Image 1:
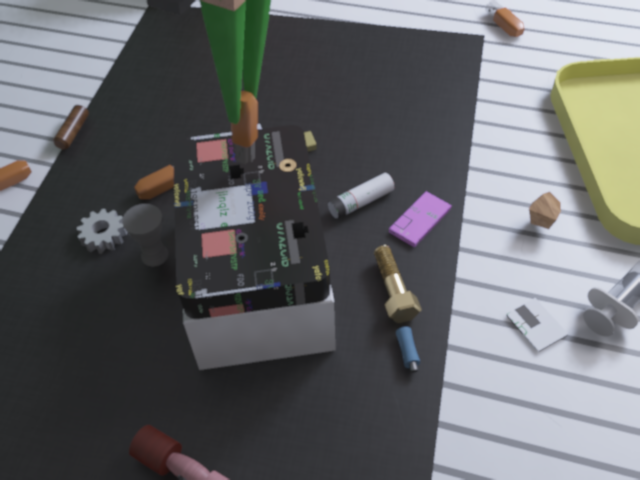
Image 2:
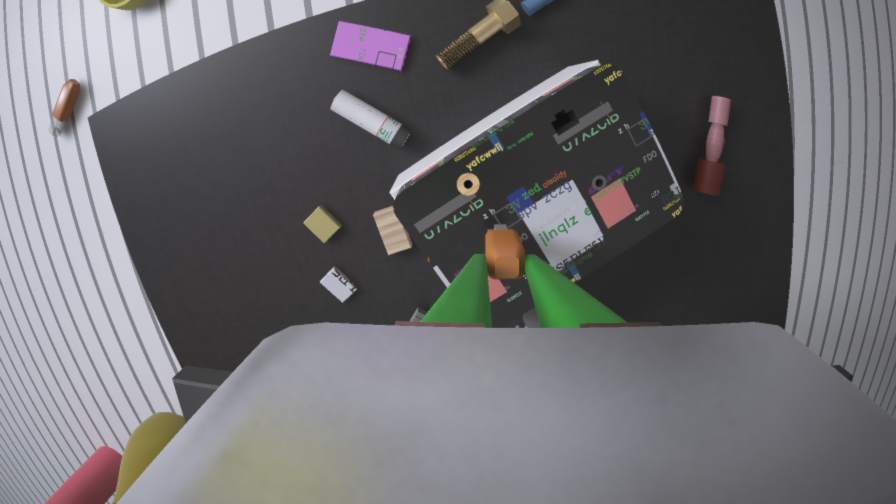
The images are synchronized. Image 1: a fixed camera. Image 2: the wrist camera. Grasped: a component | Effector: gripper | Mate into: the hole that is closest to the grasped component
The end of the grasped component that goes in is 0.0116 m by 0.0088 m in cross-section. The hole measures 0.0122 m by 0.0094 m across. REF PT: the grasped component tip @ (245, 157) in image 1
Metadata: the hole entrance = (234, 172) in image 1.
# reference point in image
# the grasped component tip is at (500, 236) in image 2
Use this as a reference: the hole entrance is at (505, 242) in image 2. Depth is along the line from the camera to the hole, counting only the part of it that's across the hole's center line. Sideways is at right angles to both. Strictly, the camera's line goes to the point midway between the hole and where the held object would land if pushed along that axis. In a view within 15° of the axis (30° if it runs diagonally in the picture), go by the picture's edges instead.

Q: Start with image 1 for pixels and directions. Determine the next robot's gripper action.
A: Swing the component's rear end 6° left, pivoting on its leading end. Roll it 31° counterclockwise, as seen from its rear end. Shift the component 8 mm left. Then push it straight in.
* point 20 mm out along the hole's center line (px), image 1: (230, 149)
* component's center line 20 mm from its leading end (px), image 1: (244, 132)
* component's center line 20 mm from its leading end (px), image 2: (502, 247)
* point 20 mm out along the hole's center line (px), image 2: (512, 256)
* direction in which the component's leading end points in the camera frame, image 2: [0.06, -0.26, 0.96]
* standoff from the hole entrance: 11 mm
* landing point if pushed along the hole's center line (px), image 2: (497, 229)
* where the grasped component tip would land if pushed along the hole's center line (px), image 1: (247, 170)
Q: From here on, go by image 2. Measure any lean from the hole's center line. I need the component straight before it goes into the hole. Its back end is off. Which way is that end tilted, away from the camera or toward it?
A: Toward the camera.
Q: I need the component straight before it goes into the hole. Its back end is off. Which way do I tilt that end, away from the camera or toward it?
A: Away from the camera.
